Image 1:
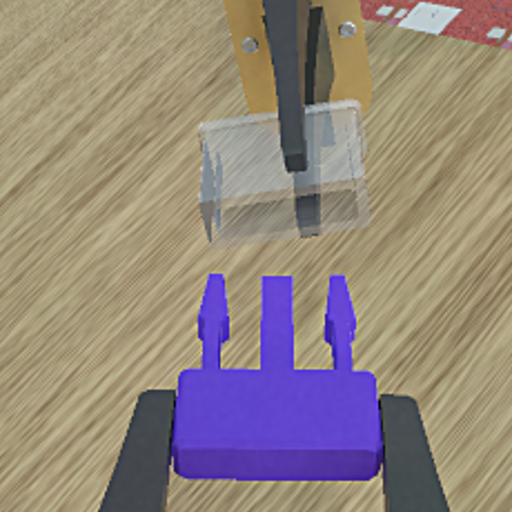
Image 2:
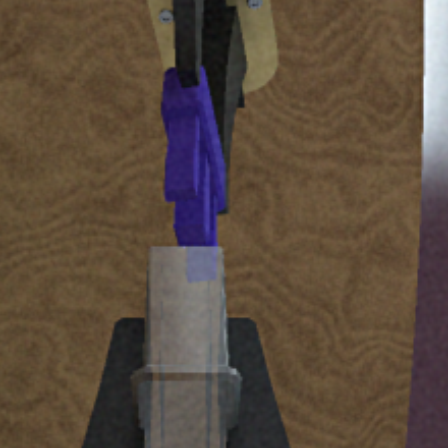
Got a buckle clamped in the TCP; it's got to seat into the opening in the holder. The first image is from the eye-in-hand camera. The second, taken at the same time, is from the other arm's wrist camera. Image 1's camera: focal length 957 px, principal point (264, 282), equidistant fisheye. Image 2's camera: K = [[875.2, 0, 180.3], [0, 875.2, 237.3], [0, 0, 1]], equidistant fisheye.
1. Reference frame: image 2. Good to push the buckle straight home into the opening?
No. Turn the buckle 11° anticlockwise, as seen from its back end. Move the buckle 1 mm to the left and 2 mm toward the viewer. Then push it straight in.
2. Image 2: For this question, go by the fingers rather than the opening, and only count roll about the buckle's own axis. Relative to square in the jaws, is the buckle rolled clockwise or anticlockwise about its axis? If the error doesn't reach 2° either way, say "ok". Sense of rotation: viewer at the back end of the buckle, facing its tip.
ok
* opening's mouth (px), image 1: (286, 214)
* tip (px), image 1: (276, 287)
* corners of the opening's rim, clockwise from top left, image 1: (211, 210), (354, 188), (359, 218), (220, 240)
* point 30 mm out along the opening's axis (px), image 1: (290, 324)
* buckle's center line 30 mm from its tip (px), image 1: (276, 417)
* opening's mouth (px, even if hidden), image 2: (185, 316)
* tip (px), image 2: (191, 237)
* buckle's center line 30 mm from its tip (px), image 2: (194, 143)
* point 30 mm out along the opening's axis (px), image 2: (184, 201)
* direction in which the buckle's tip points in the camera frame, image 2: [-0.03, 0.66, -0.75]
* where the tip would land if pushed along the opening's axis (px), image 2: (192, 324)
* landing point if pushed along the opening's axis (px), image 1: (274, 210)
